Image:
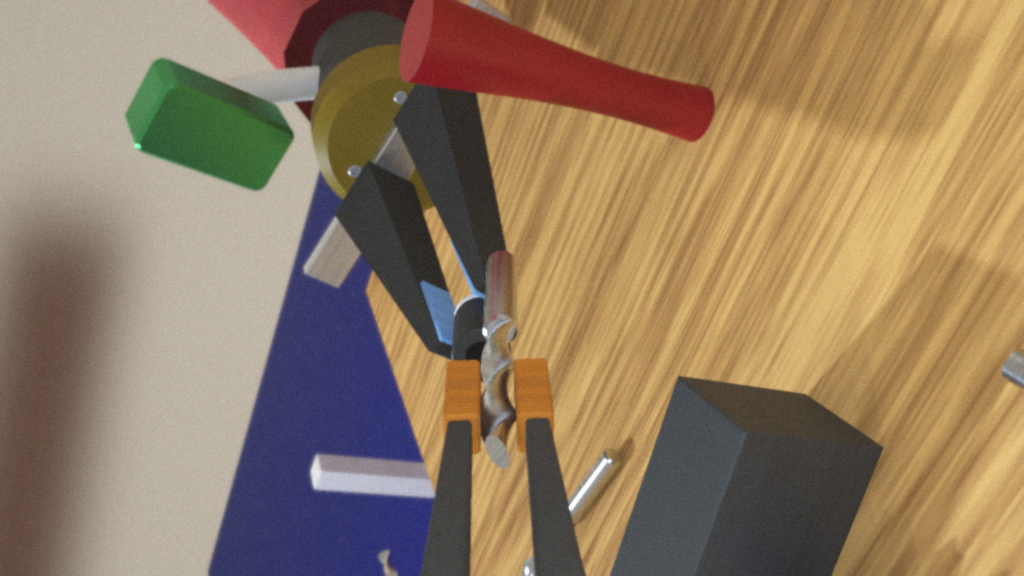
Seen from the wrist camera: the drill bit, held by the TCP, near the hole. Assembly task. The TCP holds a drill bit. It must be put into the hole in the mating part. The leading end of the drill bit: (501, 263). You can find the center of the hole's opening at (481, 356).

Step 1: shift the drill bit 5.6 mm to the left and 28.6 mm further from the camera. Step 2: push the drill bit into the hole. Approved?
Yes. It's already straight, so go ahead.

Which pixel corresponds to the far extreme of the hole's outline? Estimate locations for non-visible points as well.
(481, 369)

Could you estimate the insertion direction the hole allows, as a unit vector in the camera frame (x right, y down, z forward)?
[-0.03, -0.39, 0.92]

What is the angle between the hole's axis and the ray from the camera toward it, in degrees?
27

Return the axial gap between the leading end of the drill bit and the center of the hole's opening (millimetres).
5.8

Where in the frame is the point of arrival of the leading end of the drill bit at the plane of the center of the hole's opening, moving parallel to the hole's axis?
(501, 254)

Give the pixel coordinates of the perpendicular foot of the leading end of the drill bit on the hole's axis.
(481, 366)
